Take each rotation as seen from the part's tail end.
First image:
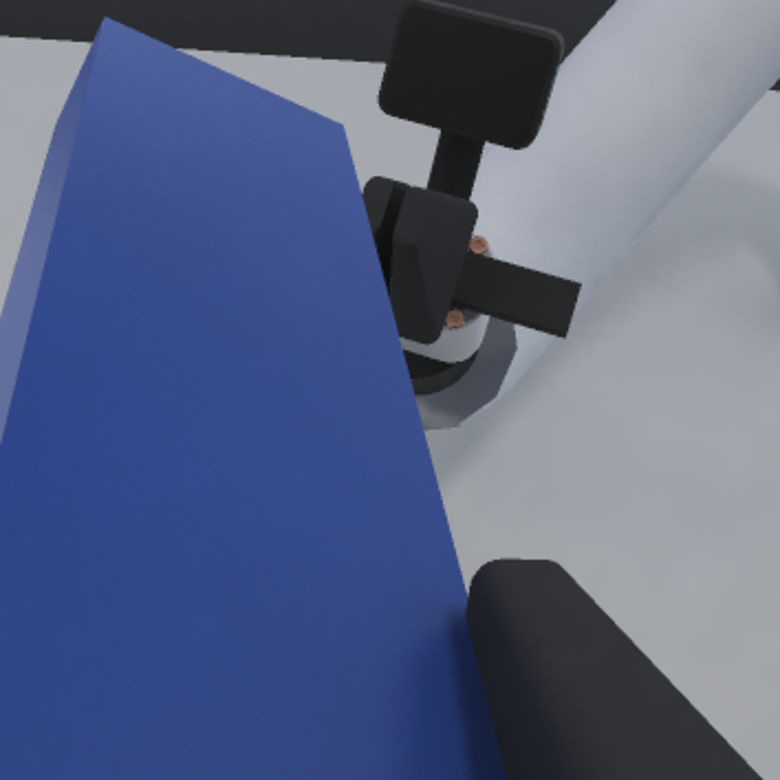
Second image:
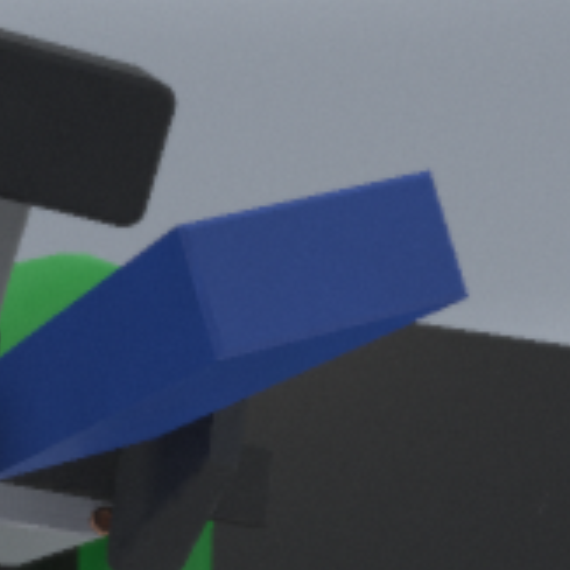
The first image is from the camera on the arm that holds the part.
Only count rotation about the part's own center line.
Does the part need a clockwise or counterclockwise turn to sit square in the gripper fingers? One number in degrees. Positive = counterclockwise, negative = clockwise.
25
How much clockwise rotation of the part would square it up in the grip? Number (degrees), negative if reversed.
-25
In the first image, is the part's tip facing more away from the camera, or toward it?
Away
